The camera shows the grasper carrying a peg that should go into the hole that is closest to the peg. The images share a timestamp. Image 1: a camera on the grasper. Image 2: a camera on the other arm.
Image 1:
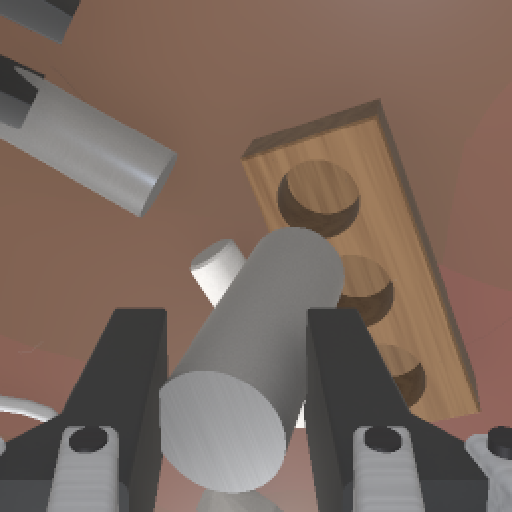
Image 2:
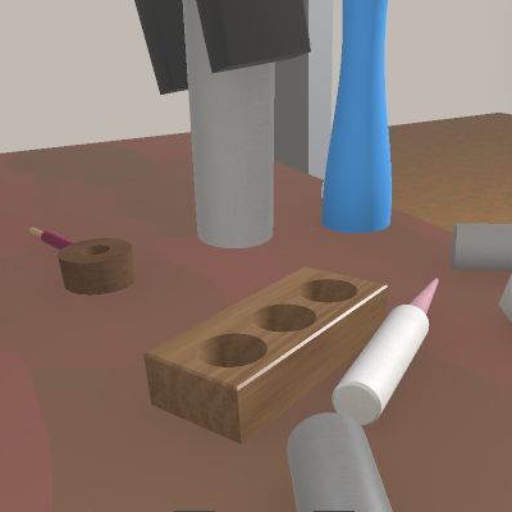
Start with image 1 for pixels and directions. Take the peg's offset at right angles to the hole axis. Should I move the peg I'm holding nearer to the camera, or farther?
I should move it nearer.
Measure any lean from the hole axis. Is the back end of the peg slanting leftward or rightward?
It slants leftward.
